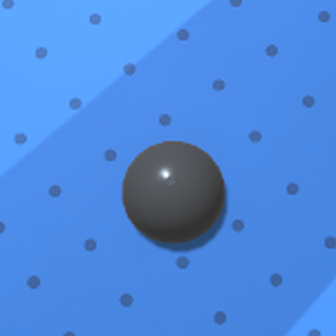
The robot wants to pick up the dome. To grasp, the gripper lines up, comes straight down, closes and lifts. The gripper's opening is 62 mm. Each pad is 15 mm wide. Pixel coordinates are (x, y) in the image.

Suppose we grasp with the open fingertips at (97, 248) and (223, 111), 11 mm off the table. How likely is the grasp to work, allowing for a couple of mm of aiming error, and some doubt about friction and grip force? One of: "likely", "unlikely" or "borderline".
borderline
